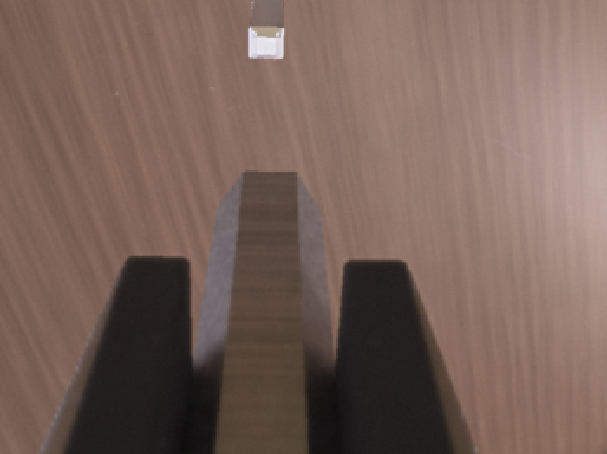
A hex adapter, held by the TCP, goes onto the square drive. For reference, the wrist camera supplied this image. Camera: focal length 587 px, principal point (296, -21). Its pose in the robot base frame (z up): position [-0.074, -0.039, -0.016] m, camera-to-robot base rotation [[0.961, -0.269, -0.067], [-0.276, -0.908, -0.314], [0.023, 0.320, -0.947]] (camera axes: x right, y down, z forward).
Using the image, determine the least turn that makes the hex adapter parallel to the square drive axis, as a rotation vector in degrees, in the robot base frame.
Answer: [1, 0, 0]
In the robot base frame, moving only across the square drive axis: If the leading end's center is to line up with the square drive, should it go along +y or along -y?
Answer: +y
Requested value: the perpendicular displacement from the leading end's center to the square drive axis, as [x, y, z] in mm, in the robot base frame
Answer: [1.1, 7.8, 0.0]
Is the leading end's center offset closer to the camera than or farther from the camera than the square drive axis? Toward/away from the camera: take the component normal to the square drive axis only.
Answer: Farther
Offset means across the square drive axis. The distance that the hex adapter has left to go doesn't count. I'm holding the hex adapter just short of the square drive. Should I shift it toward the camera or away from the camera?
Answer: I should shift it toward the camera.
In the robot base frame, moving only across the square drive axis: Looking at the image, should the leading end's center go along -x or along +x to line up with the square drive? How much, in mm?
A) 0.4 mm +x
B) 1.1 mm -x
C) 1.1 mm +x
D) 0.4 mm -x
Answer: C
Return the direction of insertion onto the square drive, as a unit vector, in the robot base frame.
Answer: [0.00, 0.00, -1.00]
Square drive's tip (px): (266, 46)
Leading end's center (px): (268, 208)
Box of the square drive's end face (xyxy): [251, 32, 280, 59]
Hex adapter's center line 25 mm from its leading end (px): (263, 393)
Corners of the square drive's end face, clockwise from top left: (252, 32), (280, 33), (279, 59), (251, 58)
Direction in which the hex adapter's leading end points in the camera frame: [-0.02, -0.30, 0.95]
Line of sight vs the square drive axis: 25°
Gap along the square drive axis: 33.2 mm
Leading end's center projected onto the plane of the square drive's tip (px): (272, 84)
